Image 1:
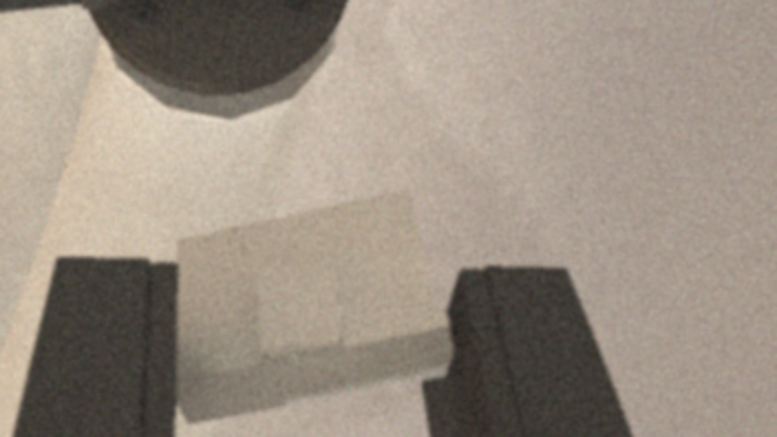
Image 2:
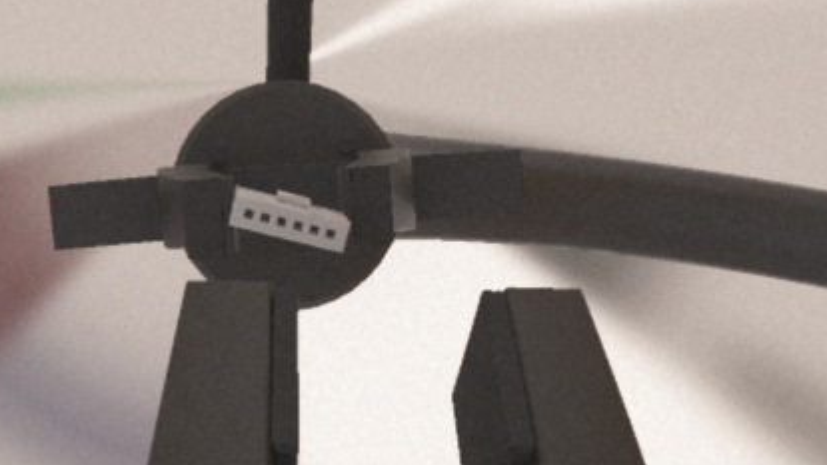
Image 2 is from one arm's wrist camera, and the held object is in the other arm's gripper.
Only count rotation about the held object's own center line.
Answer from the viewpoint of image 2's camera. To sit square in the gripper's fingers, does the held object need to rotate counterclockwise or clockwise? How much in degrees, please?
counterclockwise, 19°

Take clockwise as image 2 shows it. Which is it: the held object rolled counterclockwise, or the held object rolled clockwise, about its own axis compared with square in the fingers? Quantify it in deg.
clockwise, 19°

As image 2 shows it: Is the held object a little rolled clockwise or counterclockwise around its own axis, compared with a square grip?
clockwise

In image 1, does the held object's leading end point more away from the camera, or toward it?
away
